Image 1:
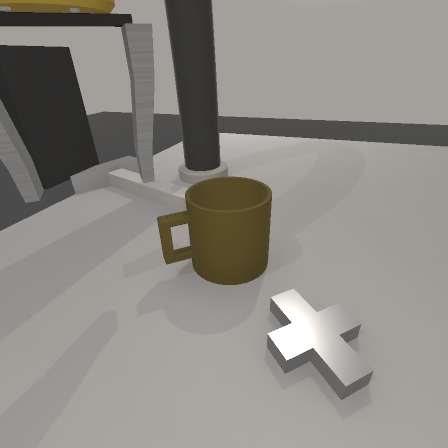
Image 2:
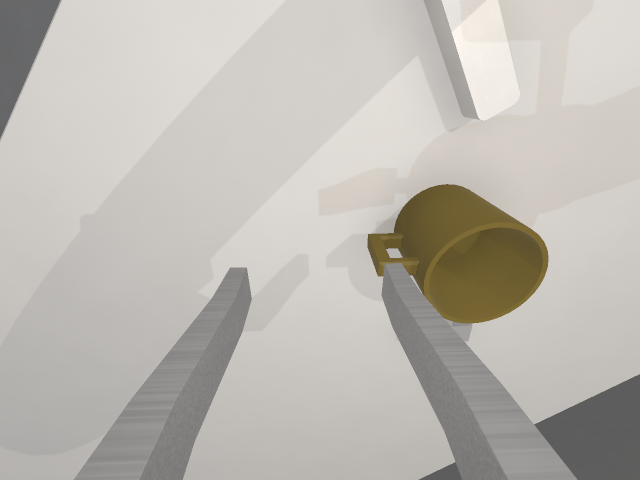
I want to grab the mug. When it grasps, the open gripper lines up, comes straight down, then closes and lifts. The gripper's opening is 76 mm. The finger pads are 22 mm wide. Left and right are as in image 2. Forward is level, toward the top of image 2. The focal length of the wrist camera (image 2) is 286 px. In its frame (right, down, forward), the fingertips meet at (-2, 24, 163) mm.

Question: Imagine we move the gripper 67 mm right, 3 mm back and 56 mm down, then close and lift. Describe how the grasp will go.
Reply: It's held firmly, and lifts cleanly.

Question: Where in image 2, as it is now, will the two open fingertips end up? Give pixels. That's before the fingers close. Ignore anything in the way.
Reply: (354, 241) and (454, 238)

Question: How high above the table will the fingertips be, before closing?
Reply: 43 mm

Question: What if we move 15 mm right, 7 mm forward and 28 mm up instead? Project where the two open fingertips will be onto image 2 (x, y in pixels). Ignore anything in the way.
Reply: (267, 306) and (427, 301)

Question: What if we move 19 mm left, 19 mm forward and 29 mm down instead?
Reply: (223, 232) and (345, 229)

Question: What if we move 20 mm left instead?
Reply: (213, 284) and (347, 280)

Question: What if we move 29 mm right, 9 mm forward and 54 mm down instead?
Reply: (302, 228) and (407, 225)

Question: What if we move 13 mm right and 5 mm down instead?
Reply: (273, 277) and (403, 274)

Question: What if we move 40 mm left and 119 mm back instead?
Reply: (214, 412) and (315, 408)

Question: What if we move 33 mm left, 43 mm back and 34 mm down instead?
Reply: (219, 303) and (322, 300)

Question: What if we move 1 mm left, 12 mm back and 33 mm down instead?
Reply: (259, 269) and (369, 266)
